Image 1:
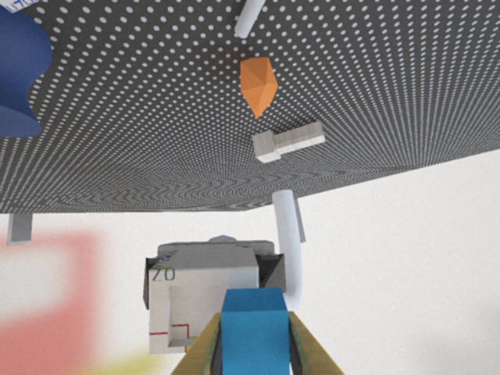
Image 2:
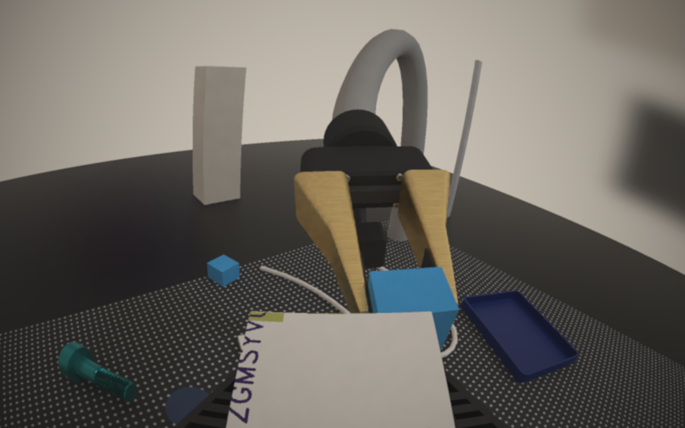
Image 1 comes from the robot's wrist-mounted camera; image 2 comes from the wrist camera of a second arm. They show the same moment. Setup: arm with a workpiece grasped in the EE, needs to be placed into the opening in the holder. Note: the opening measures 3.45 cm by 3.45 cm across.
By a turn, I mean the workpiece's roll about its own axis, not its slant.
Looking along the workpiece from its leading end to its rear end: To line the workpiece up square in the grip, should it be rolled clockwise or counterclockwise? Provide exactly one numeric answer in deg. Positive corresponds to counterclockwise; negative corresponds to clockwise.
1
